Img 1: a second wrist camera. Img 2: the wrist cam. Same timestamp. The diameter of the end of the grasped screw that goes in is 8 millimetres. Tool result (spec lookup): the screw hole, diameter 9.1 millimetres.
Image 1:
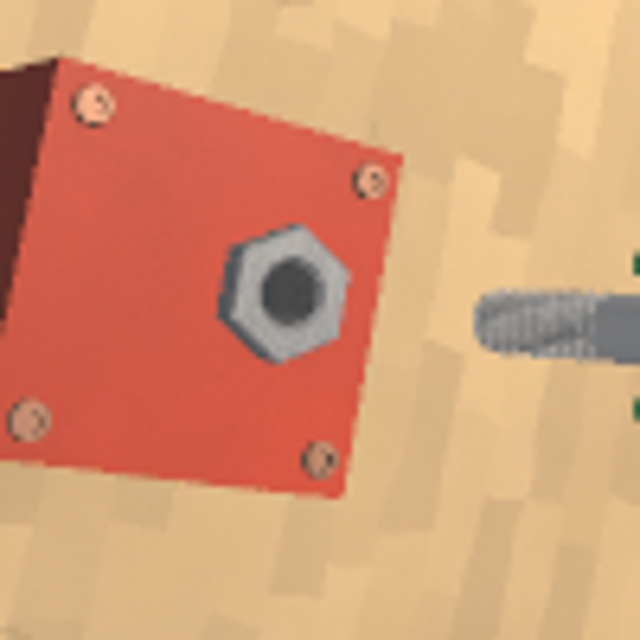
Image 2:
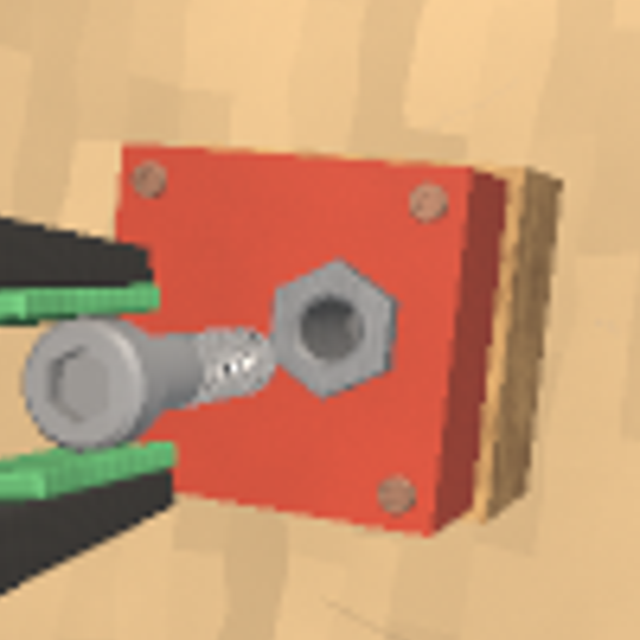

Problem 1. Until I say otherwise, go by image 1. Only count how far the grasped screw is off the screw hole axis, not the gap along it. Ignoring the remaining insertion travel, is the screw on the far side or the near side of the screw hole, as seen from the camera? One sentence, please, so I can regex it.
It is on the far side.

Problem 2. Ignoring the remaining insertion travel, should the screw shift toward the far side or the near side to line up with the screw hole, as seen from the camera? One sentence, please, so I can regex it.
It should shift toward the near side.

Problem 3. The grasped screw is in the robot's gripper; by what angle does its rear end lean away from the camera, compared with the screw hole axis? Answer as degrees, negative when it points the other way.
0

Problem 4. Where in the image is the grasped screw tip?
(497, 321)

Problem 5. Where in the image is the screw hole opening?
(292, 294)

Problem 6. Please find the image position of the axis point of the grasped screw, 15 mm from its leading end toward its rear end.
(574, 325)

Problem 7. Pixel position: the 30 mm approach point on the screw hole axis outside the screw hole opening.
(406, 299)

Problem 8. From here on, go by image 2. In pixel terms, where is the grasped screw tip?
(245, 360)

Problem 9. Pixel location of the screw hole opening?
(327, 330)

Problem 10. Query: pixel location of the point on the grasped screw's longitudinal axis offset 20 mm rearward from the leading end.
(178, 370)

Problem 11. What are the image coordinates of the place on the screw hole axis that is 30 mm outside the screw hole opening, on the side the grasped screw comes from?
(257, 338)

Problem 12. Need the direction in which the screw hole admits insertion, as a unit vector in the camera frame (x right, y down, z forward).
[0.41, -0.04, 0.91]

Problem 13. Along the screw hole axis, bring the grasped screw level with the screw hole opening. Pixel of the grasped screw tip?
(353, 344)

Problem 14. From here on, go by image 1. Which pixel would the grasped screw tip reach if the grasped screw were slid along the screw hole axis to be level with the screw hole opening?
(315, 310)
